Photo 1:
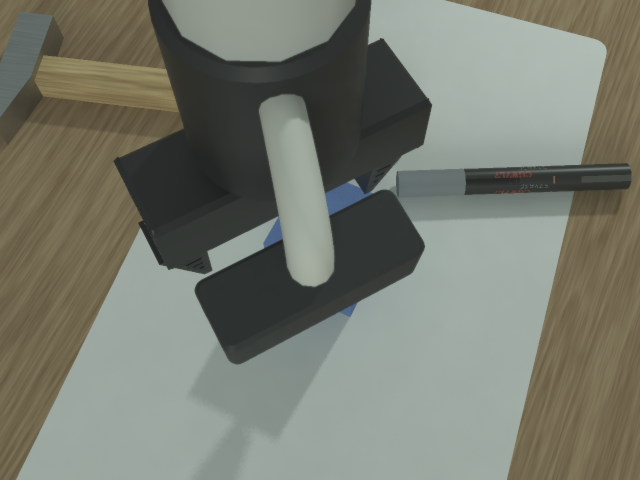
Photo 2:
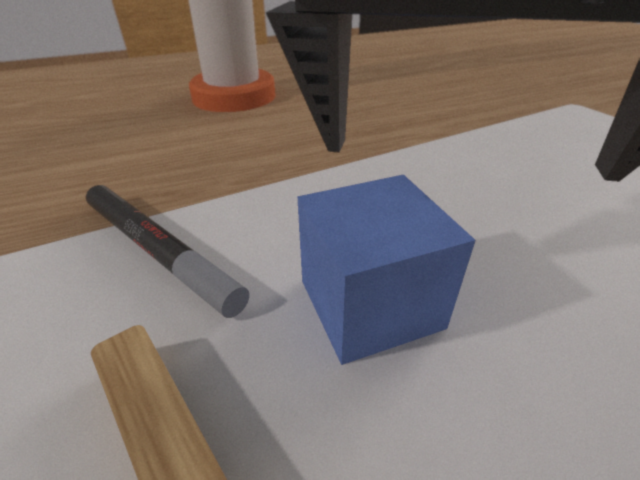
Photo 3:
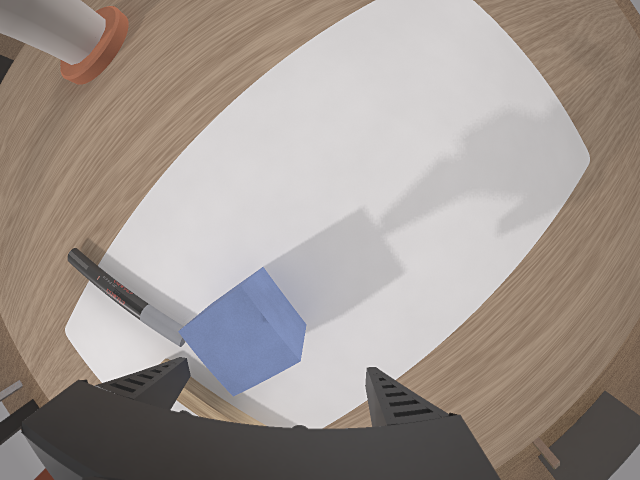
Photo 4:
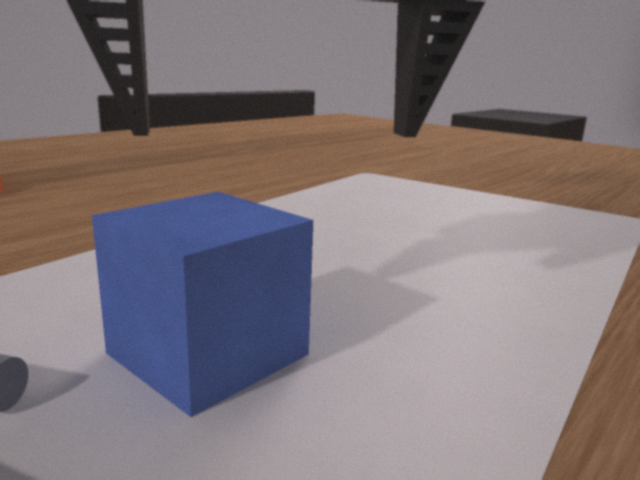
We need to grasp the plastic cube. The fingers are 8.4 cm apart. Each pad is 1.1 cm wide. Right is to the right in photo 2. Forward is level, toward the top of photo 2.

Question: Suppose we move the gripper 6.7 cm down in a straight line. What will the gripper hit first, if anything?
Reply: The plastic cube
